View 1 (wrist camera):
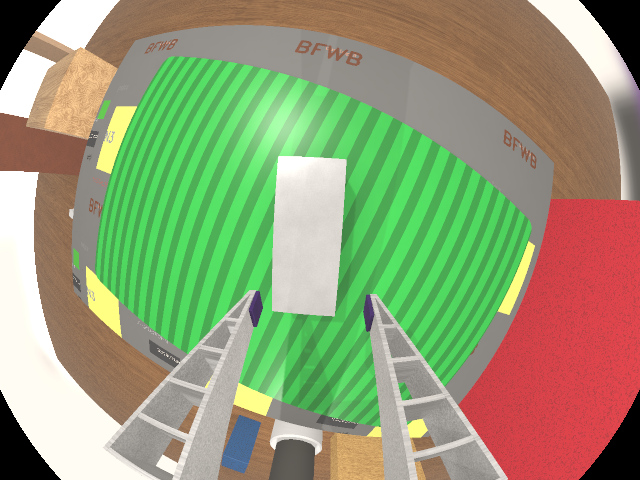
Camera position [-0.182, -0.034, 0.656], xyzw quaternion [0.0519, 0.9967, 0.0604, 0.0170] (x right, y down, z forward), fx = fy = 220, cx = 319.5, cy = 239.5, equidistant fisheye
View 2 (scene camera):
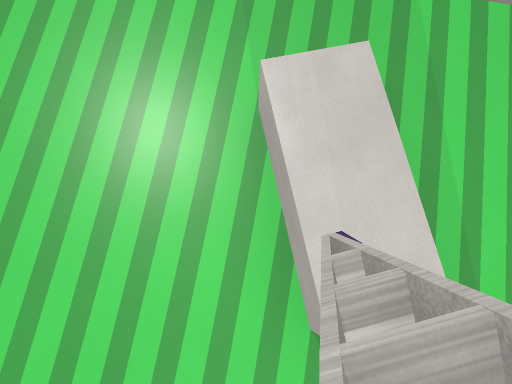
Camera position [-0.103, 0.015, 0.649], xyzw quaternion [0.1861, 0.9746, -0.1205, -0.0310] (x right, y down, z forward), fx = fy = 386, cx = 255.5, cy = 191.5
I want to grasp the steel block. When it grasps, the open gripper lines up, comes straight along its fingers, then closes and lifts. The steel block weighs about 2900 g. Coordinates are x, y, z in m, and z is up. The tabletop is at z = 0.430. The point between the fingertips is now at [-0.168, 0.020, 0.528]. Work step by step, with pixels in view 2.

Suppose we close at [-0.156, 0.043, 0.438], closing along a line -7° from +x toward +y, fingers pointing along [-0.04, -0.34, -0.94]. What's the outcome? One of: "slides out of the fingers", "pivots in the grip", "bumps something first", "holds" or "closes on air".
Open fingertips: [302, 319] and [421, 286]
Their height above the table: 0.008 m
Way in: clear.
The fingers overlap it by 0.043 m from their tips.
Width at the pads: 0.056 m
Once gripped, the pads press on it head-on.
Weight: about 2900 g
Center of mass: [338, 189]
That's more twist than the pads can resist.
Answer: pivots in the grip
